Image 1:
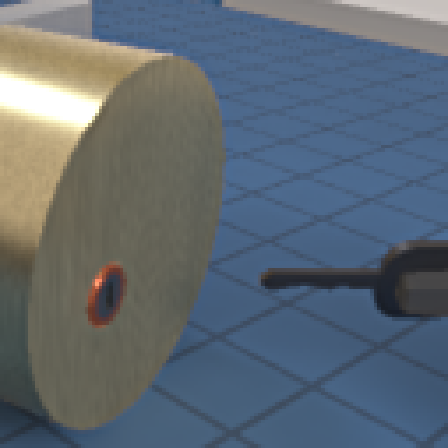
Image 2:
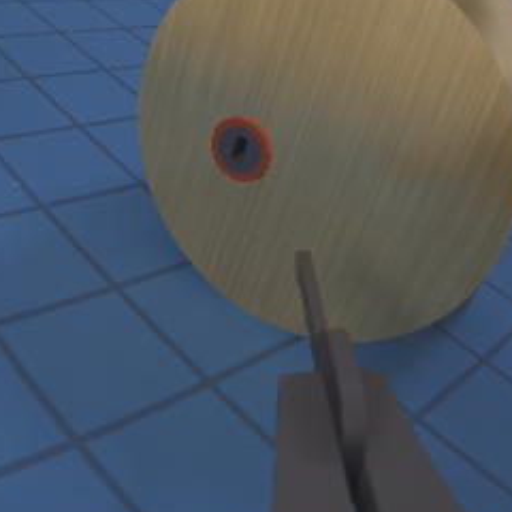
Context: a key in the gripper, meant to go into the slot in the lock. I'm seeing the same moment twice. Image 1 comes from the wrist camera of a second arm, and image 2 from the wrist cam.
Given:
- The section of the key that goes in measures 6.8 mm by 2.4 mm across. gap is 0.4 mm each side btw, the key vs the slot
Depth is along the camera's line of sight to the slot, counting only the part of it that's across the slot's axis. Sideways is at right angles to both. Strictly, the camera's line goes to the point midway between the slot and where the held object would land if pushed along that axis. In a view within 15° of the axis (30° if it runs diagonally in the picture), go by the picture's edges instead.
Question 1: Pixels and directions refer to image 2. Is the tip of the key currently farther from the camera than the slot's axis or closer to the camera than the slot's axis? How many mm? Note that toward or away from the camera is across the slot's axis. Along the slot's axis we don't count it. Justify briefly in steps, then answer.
Image 2: leading end at (301, 255), slot at (239, 150)
Image 1: leading end at (259, 279), slot at (109, 296)
Let g be the gap along the axis, d the offset away from image 2's camera, and s the offset downward in image 2
s ≈ 28.3 mm
In image 2 it looks -0.2 mm out along the axis: 0.57 g + 0.81 d - 0.11 s = -0.2
In image 1 it looks 37.8 mm out along the axis: 0.9 g + 0.01 d + 0.44 s = 37.8
Solving: g = 28.3 mm, d = -16.4 mm
Final answer: Closer, 16.4 mm

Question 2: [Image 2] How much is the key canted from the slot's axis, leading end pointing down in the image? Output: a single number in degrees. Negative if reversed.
-28

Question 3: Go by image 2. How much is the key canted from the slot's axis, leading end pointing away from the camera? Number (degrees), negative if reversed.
20
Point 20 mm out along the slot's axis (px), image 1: (176, 318)
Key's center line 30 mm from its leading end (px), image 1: (367, 280)
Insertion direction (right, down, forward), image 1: [-0.84, -0.26, 0.47]
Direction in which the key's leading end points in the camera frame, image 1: [-1.00, -0.01, -0.04]
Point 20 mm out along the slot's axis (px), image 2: (196, 174)
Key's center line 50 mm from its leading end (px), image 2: (338, 437)
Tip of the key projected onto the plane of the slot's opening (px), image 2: (351, 207)
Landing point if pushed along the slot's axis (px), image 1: (169, 252)

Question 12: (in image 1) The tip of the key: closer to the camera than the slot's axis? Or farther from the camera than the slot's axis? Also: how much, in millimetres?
Farther, 28.3 mm

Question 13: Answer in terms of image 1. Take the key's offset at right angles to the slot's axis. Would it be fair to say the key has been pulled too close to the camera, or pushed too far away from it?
pushed
